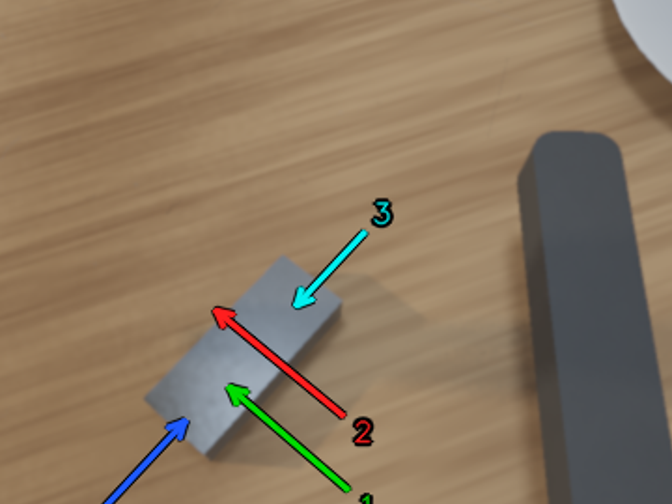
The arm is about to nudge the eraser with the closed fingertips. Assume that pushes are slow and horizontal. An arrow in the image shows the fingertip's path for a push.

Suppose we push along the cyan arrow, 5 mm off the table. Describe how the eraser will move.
It slides along with almost no turn.
